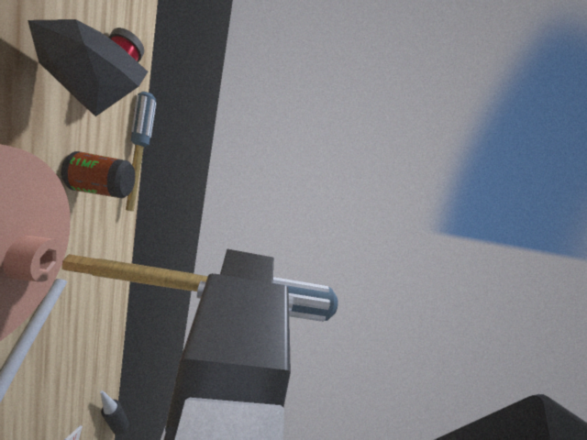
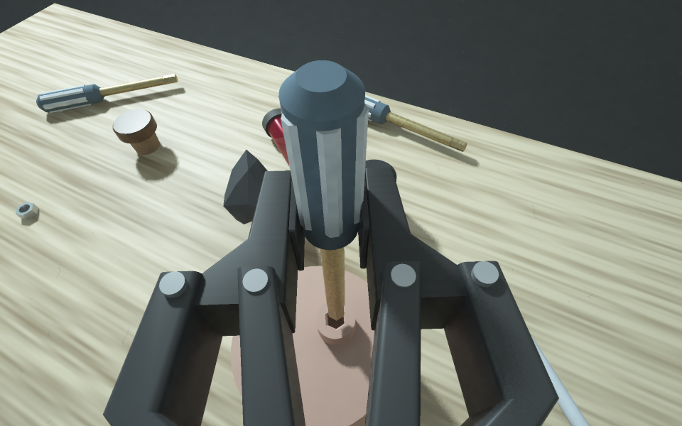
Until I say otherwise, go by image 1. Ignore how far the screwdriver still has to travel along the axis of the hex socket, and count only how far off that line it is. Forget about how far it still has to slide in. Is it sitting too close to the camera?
No

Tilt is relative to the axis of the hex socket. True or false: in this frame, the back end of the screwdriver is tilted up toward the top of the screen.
False

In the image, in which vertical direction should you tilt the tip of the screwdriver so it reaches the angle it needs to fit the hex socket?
Down

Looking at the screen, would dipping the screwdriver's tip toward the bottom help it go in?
Yes
